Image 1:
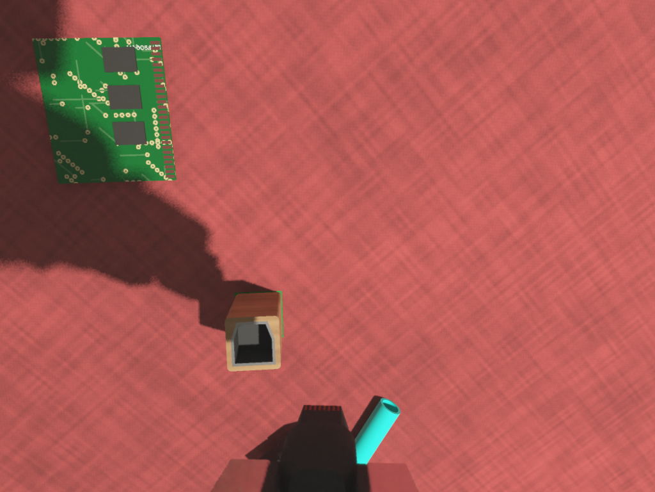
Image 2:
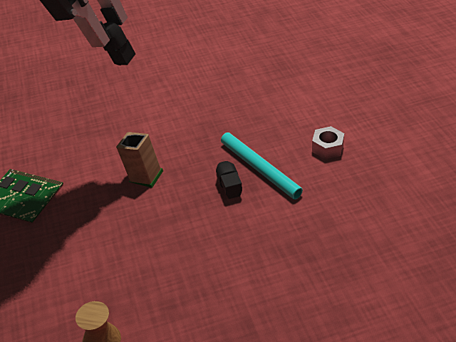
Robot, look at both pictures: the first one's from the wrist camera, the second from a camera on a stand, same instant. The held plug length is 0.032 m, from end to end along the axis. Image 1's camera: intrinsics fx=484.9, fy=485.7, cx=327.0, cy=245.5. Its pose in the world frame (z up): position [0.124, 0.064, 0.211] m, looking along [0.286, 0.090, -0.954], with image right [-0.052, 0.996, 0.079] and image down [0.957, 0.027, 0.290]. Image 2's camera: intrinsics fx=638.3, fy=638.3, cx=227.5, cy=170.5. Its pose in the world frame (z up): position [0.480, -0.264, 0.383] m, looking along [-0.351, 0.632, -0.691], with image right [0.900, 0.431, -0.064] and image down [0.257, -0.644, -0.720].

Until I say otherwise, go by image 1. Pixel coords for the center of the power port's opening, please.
(253, 343)

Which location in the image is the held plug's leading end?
(321, 432)

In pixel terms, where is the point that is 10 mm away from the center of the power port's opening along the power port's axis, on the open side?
(251, 353)

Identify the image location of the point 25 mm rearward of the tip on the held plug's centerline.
(318, 481)

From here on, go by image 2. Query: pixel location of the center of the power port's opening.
(132, 140)

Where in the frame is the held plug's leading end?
(124, 60)

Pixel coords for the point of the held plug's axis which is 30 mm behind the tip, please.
(106, 28)

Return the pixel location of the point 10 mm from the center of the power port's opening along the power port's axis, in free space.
(128, 131)

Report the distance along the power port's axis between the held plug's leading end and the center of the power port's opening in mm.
64.1 mm

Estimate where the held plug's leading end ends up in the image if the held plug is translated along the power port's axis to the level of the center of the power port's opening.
(147, 124)

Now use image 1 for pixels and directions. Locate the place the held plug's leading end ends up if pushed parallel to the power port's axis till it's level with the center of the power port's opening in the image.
(311, 346)

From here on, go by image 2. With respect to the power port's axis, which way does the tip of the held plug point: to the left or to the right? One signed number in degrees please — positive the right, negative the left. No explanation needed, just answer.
9

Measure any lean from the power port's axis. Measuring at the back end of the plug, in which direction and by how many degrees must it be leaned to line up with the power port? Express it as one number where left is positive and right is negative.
-9°

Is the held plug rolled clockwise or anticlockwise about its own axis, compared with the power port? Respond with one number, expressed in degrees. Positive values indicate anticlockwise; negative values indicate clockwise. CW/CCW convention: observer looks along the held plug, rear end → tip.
-2

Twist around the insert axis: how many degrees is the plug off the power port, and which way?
2°, clockwise

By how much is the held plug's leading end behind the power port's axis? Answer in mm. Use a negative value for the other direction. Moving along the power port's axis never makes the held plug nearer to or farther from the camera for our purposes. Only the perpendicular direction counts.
15.7

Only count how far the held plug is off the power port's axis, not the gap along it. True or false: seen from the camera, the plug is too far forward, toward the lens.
False

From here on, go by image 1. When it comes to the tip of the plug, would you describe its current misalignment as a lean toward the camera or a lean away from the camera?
Away

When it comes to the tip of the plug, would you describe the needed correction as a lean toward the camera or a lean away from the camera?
Toward
